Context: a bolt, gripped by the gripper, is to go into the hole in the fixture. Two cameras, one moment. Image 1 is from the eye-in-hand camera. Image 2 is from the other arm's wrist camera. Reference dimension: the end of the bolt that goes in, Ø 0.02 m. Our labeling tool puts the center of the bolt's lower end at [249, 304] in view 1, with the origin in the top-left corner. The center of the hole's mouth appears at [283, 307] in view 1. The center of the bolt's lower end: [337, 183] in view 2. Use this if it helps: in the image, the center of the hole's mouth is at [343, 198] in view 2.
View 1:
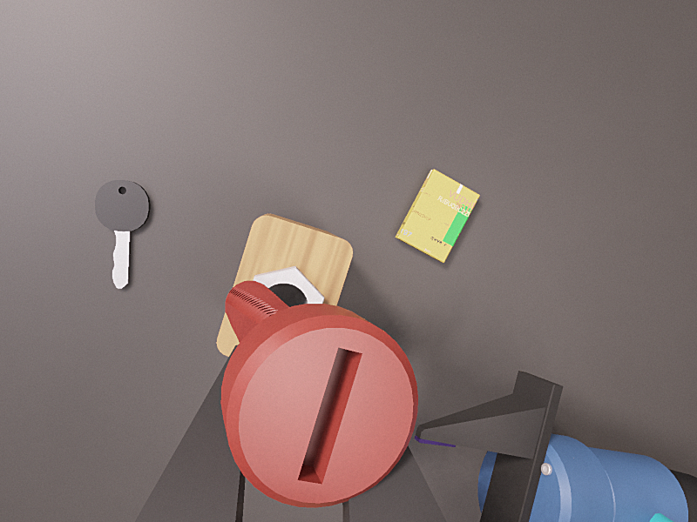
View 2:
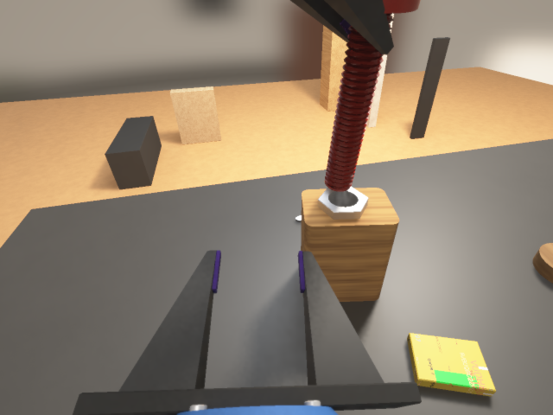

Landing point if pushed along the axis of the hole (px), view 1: [250, 302]
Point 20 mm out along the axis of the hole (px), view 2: [346, 172]
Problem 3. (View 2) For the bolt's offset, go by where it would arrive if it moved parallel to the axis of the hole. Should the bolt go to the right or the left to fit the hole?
It should go to the right.
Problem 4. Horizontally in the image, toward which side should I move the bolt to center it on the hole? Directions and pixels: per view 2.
The right.
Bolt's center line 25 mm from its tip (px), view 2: [343, 154]
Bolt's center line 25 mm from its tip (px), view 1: [258, 316]
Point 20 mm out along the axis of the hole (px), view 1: [284, 317]
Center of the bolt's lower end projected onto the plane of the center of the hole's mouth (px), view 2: [337, 187]
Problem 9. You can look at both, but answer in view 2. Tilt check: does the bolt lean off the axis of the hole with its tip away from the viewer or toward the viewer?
Away
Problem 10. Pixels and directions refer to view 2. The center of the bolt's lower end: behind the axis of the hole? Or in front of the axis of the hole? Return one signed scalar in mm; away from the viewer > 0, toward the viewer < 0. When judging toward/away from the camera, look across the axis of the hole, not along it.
12.9
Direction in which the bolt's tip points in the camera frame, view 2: [-0.04, 0.71, 0.71]
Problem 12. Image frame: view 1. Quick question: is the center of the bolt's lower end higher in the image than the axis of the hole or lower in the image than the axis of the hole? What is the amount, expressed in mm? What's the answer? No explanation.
2.5 mm higher
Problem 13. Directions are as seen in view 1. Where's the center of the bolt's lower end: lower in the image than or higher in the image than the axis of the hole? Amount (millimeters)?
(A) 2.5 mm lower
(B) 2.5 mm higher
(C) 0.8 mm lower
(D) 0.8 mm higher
B
